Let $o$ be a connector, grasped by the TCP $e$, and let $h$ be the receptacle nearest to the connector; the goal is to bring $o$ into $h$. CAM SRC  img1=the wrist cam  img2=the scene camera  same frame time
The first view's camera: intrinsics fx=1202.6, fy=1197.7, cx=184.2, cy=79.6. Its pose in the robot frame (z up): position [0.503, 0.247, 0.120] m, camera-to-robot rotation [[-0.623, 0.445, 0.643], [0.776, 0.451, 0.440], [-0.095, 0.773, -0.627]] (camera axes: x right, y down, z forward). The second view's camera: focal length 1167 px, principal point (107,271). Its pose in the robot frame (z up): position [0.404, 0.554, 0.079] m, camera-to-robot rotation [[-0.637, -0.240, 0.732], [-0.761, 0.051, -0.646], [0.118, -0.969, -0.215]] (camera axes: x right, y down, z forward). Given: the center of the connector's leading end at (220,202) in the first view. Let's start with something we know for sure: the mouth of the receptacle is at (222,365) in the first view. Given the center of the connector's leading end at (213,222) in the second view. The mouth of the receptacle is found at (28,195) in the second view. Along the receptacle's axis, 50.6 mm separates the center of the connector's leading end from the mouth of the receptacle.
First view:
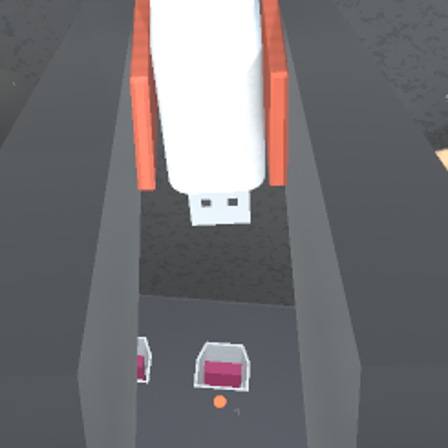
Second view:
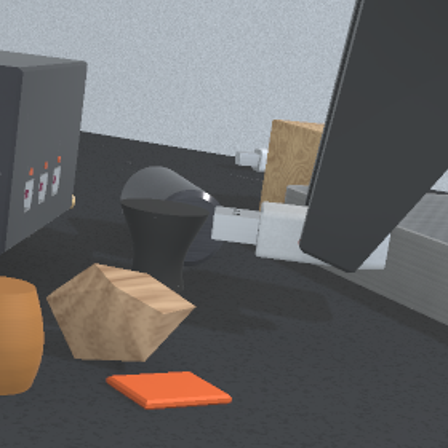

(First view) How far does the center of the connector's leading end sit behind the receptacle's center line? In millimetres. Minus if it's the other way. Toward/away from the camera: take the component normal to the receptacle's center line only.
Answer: 0

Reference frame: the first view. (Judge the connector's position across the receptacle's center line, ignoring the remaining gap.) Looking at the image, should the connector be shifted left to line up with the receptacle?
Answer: No

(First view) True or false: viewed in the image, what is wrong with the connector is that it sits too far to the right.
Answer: False

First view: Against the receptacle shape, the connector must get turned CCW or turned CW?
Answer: CW

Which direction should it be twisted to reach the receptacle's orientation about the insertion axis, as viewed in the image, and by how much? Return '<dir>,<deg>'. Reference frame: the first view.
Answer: clockwise,6

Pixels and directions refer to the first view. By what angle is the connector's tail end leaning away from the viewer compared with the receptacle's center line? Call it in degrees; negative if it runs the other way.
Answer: -1

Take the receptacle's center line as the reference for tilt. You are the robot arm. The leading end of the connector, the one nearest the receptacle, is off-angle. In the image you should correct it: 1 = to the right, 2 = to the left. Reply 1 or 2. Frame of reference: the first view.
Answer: 2

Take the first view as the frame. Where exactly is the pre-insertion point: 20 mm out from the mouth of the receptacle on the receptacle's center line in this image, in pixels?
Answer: (224,309)

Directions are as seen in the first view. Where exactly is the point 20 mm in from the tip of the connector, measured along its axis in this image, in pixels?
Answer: (213,116)

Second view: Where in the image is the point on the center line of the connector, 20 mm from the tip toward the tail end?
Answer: (289,232)

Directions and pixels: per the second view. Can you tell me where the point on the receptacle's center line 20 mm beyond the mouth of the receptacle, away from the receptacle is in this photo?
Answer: (100,206)

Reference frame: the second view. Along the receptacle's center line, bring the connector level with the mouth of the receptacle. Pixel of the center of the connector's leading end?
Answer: (28,195)

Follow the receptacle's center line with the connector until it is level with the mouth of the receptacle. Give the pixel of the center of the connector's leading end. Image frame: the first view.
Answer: (218,364)
